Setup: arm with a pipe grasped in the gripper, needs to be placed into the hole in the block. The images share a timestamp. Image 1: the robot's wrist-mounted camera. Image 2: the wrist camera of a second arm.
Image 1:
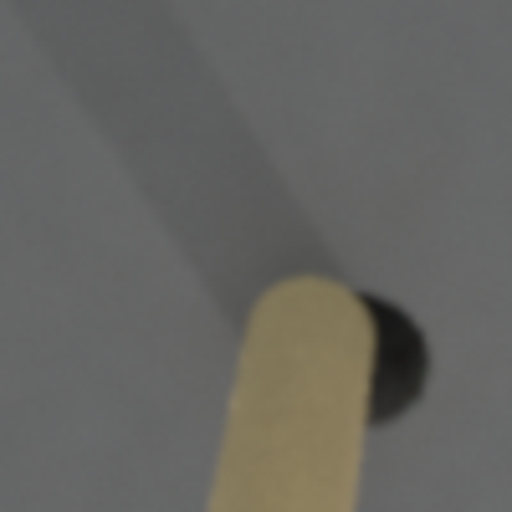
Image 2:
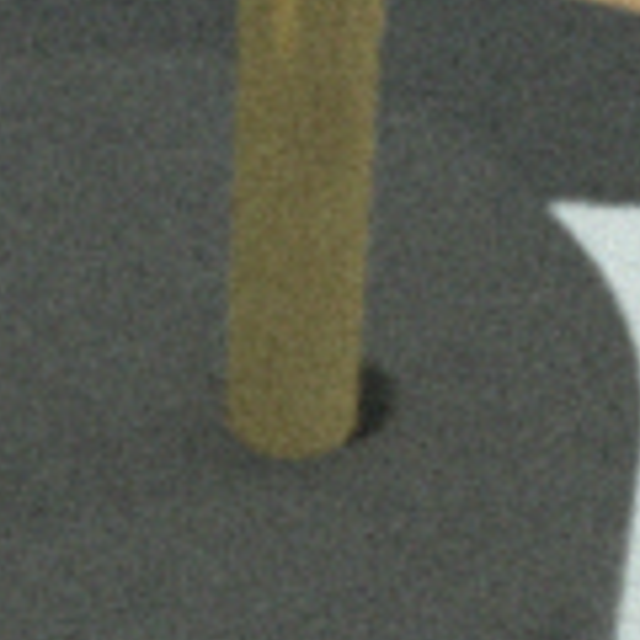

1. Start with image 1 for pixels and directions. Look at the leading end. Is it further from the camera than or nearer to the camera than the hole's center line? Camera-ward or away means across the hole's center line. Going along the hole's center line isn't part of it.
nearer
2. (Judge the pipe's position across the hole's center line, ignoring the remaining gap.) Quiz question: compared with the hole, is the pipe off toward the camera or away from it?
Toward it
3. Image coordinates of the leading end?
(310, 338)
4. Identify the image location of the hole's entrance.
(361, 362)
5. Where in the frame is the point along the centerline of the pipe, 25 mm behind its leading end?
(286, 484)
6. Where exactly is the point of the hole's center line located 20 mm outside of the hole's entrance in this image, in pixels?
(347, 477)
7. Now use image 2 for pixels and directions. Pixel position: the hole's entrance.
(328, 396)
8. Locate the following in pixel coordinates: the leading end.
(290, 414)
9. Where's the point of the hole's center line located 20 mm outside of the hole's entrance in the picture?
(343, 129)
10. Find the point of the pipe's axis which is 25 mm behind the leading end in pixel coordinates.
(306, 72)
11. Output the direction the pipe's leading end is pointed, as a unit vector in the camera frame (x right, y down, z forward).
[0.01, 0.71, 0.71]
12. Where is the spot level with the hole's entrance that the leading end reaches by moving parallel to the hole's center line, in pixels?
(290, 425)
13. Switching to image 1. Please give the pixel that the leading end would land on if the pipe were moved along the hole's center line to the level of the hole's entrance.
(311, 334)
